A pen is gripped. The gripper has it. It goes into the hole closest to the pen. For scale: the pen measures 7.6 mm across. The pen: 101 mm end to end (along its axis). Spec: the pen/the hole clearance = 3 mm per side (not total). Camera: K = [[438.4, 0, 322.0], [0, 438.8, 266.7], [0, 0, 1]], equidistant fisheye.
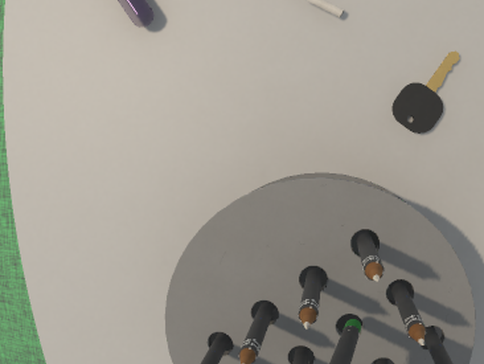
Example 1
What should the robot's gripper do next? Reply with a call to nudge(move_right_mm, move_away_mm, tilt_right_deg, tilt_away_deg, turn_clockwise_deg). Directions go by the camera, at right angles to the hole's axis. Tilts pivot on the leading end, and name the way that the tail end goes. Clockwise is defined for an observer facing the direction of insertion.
nudge(-1.9, 5.6, 9, 5, 0)
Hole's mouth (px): [349, 326]
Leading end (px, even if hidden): [353, 326]
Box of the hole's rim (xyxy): [336, 314, 363, 339]
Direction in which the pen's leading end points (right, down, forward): [0.18, -0.20, 0.96]
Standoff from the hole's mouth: 1.26 cm
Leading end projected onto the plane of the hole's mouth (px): [352, 316]
